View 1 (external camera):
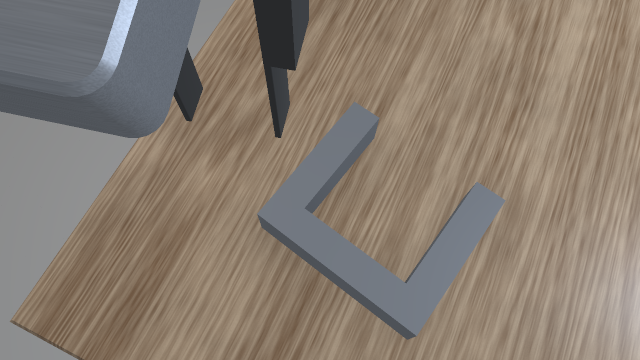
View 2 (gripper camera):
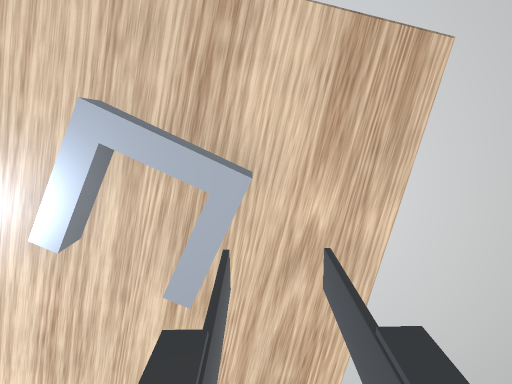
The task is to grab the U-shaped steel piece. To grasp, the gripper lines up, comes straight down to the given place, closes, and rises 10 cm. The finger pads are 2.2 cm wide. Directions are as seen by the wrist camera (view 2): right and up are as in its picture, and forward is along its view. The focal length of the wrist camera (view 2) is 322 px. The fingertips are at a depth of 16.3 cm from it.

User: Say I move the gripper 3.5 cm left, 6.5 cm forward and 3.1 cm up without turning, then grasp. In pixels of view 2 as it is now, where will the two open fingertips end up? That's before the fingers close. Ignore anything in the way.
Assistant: [188, 203] and [254, 202]

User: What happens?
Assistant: It slips out of the fingers as they lift.
